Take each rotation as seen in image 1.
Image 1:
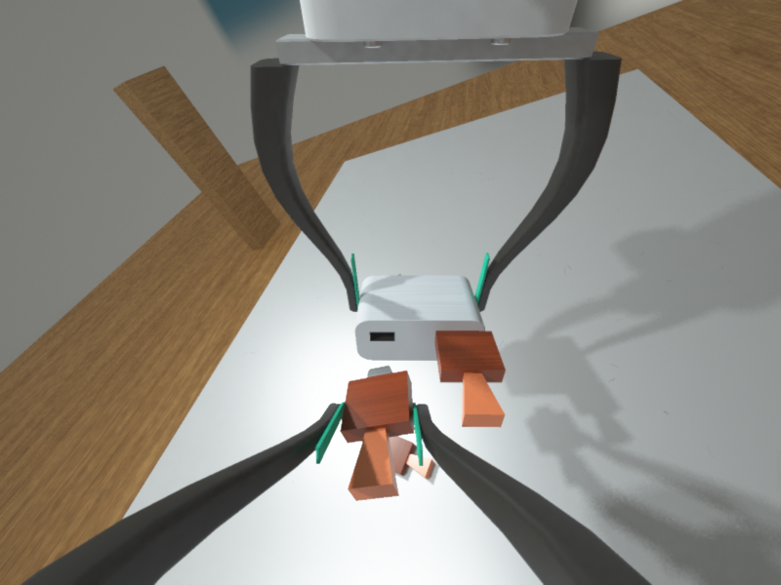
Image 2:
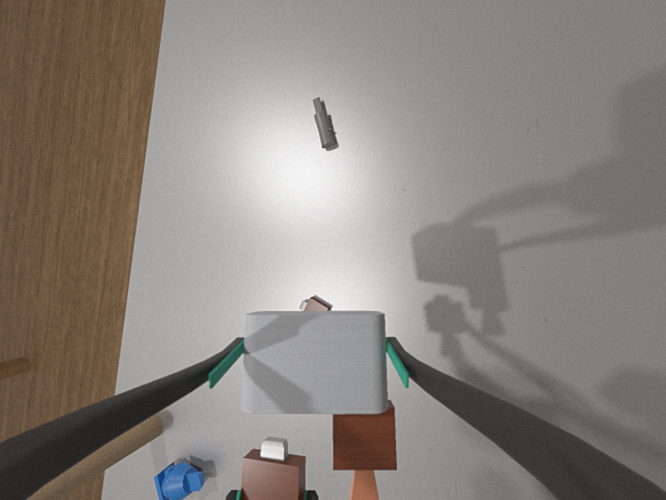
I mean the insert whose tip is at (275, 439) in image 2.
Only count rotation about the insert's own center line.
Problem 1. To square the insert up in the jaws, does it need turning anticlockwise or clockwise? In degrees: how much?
clockwise, 15°
